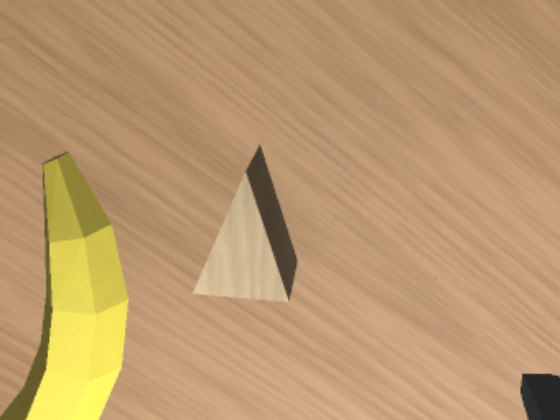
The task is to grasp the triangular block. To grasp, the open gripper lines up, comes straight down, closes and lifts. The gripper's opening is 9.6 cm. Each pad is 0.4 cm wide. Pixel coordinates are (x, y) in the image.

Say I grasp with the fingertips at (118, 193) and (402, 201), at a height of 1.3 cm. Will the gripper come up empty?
No.
